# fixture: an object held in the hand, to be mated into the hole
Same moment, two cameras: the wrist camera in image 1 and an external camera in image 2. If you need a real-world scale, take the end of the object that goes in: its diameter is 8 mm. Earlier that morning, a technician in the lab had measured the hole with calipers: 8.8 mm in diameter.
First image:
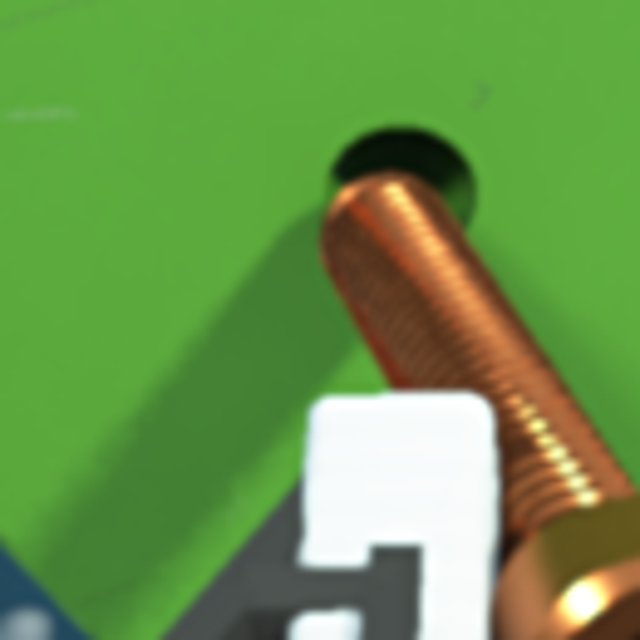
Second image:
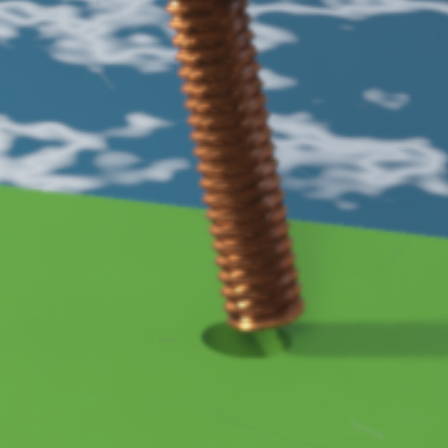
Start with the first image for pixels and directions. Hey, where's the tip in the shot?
[384, 236]
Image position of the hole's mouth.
[401, 194]
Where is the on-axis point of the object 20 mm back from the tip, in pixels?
[468, 374]
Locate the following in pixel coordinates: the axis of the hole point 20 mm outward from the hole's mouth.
[403, 370]
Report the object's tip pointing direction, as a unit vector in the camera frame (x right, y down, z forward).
[-0.27, -0.47, 0.84]
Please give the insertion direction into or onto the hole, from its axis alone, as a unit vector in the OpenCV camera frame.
[-0.06, -0.58, 0.81]
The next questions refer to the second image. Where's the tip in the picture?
[266, 317]
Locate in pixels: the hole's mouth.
[246, 339]
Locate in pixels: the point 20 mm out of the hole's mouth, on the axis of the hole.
[259, 147]
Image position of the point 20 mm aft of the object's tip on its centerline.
[229, 121]
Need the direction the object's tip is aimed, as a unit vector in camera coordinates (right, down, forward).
[0.21, 0.94, 0.27]
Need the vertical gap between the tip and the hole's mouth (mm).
2.3 mm
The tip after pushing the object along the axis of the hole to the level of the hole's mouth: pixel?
[264, 338]
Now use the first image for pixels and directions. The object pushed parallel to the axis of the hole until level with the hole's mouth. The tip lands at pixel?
[384, 217]
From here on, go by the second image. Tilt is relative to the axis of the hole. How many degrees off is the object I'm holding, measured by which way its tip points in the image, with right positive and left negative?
14°
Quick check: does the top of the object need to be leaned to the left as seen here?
No.
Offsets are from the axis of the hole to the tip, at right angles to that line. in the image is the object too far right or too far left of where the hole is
too far right
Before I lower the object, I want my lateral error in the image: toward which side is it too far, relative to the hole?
The right.
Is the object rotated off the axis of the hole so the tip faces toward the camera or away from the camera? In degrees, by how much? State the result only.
toward, 4 degrees
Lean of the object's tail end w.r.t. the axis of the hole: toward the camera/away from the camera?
away
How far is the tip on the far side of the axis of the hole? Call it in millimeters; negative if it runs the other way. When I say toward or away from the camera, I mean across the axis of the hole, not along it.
+0.4
